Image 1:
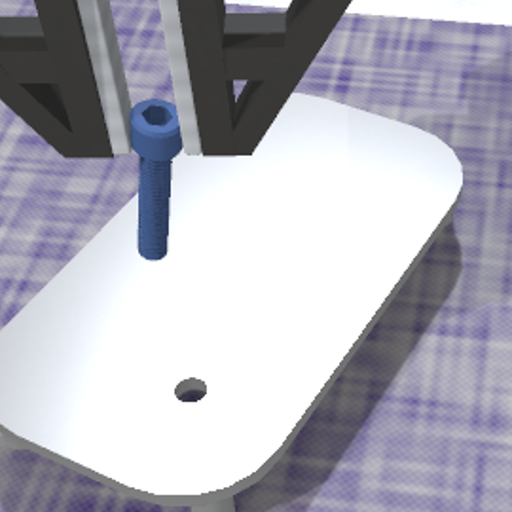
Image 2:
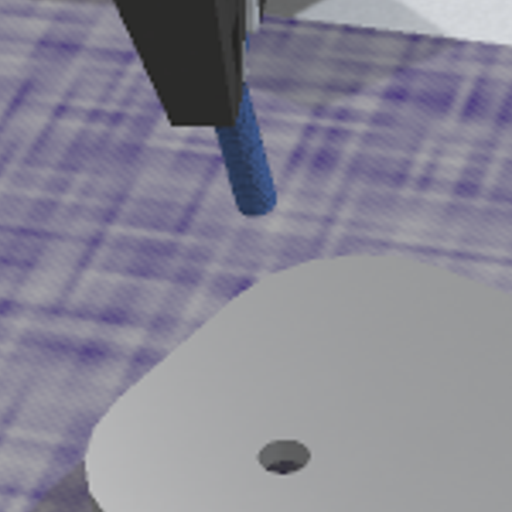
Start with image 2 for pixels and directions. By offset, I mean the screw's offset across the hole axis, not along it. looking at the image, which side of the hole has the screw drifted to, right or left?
left

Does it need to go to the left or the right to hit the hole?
right

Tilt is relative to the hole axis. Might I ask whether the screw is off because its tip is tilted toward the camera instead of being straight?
No

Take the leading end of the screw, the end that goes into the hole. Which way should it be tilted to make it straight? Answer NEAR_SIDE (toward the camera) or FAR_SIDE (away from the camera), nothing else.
NEAR_SIDE

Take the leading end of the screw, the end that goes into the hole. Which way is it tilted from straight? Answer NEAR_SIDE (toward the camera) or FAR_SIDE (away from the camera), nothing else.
FAR_SIDE

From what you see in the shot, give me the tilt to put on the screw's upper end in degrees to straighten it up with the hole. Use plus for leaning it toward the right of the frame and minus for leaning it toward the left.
8.5°

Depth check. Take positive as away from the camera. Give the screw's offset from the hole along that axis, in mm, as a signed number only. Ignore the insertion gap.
+0.8

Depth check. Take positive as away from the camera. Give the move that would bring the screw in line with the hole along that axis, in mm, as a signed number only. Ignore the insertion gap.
-0.8

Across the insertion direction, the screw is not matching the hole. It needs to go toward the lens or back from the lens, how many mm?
Toward the lens, 0.8 mm.
